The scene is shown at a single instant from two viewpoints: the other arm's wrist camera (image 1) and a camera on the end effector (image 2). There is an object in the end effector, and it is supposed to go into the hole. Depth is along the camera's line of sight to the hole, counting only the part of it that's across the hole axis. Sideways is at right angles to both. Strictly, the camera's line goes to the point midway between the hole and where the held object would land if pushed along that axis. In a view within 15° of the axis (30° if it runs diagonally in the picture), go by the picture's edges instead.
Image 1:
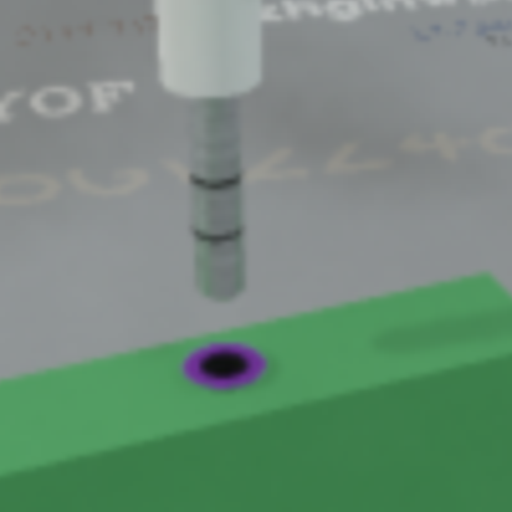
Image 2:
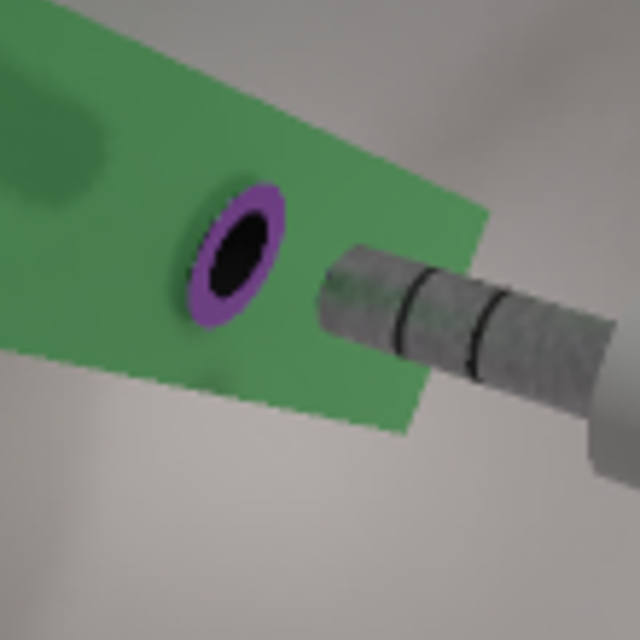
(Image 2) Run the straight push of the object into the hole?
Yes. It's lined up and straight, so push it straight in.
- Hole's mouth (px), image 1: (224, 365)
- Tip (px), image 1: (221, 291)
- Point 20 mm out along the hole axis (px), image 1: (218, 231)
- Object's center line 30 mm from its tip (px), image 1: (211, 76)
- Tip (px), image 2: (336, 285)
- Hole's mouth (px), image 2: (239, 253)
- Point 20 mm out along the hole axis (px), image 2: (417, 311)
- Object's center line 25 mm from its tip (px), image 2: (577, 362)
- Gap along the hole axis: 11 mm
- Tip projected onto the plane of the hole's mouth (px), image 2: (239, 253)
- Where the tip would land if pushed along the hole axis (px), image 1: (224, 365)
